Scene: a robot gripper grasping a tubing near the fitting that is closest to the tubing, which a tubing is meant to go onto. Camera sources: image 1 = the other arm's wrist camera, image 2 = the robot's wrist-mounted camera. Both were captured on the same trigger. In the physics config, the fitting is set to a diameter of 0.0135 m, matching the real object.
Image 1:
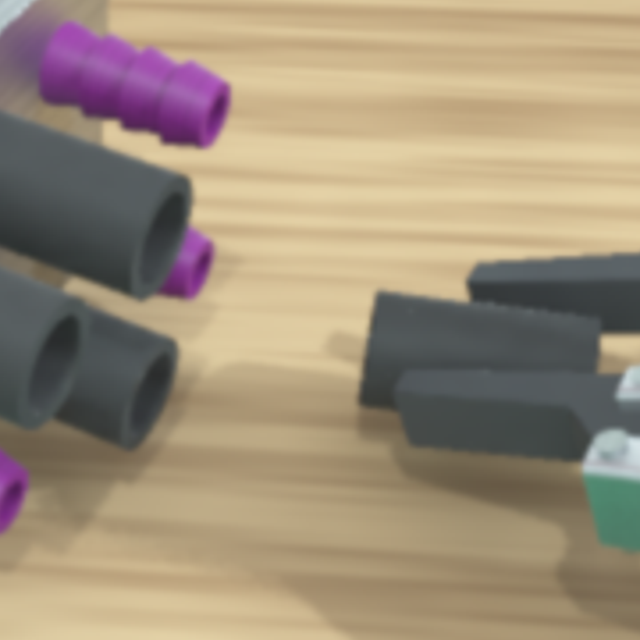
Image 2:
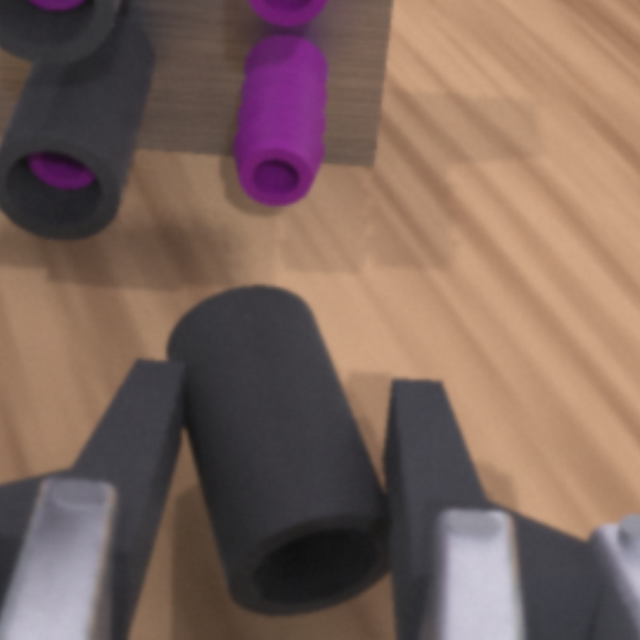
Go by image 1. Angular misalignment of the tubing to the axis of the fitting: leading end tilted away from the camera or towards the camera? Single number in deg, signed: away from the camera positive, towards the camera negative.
-14
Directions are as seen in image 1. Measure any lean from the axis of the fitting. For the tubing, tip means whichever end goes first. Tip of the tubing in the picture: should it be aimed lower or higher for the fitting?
higher
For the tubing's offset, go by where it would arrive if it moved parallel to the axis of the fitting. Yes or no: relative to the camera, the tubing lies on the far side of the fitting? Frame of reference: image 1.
No
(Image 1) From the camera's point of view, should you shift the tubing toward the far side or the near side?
The far side
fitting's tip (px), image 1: (200, 270)
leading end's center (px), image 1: (366, 348)
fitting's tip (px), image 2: (275, 178)
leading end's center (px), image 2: (240, 339)
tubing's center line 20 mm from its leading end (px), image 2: (282, 464)
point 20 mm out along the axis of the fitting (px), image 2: (265, 274)
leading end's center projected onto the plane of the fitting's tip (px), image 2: (260, 183)
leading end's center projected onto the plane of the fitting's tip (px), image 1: (194, 283)
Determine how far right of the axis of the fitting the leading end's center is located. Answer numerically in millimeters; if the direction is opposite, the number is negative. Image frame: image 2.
-2.1
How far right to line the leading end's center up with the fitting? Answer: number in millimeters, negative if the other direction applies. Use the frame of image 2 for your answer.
2.1
